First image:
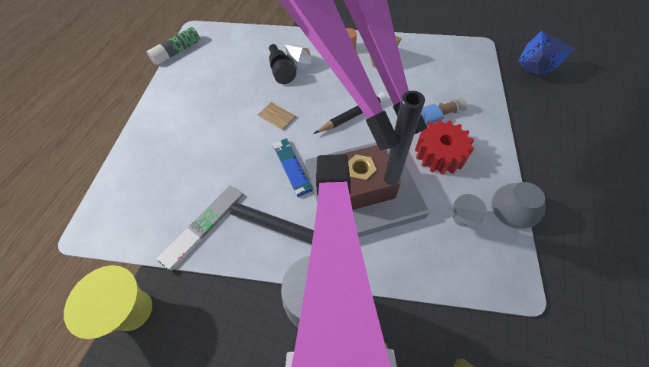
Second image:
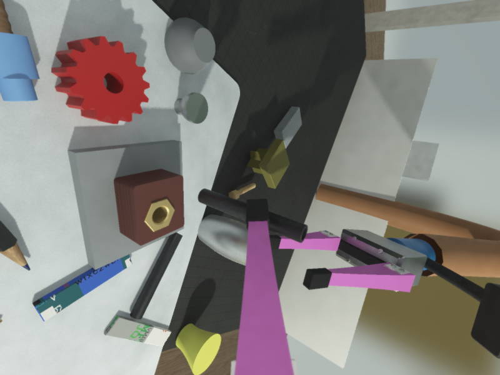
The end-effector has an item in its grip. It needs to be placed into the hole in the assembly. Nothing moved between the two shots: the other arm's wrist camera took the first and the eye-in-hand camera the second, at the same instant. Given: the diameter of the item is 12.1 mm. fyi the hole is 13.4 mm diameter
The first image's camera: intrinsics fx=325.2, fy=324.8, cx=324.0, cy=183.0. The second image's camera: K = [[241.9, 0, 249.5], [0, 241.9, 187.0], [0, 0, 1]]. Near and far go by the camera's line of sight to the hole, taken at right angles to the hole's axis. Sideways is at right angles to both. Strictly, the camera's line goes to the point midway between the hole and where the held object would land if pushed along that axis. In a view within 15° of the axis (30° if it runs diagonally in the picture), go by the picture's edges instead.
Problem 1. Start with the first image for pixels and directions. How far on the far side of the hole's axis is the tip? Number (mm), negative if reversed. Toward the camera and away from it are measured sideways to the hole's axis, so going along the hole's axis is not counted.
-17

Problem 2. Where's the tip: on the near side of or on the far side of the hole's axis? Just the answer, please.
Near side

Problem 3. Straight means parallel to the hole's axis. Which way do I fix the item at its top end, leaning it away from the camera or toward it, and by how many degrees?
Away from the camera, 2.7°

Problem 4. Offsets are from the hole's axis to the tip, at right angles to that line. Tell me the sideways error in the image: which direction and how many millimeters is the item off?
Right, 25 mm

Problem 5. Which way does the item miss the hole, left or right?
right
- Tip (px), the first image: [391, 178]
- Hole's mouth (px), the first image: [361, 166]
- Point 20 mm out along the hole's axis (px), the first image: [362, 152]
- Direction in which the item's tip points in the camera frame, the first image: [0.05, 0.47, 0.88]
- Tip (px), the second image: [203, 195]
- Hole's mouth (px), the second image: [160, 215]
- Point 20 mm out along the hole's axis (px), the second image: [177, 223]
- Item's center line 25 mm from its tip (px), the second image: [227, 205]
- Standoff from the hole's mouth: 18 mm
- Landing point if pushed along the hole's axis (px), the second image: [188, 190]
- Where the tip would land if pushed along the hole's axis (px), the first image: [388, 189]

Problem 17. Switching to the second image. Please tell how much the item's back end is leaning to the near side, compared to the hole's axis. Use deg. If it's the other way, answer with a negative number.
-2.7

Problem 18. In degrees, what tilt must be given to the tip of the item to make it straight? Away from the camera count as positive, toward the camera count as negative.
+2.7°
